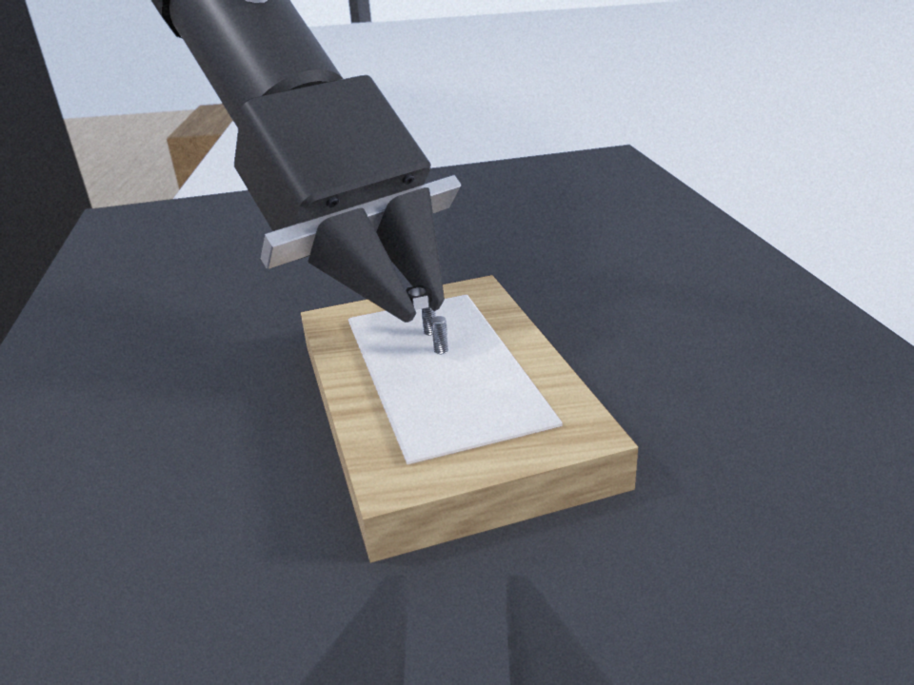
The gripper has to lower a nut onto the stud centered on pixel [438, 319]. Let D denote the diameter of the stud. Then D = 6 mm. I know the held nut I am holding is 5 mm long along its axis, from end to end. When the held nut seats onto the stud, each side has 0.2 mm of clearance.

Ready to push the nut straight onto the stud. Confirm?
No. Shift the nut 7.2 mm to the right and 2.2 mm toward the viewer. Then guide it straight on.

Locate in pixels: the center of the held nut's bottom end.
(418, 303)

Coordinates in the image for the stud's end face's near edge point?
(439, 322)

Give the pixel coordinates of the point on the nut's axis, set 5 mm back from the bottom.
(417, 291)

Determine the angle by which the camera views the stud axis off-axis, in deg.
60.8

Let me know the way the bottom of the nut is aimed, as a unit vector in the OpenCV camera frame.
[0.06, 0.86, 0.52]

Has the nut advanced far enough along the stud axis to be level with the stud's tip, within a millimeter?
No

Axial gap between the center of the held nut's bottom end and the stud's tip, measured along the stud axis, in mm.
6.3 mm

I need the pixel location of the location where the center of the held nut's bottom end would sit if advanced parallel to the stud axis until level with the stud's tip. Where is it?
(419, 318)
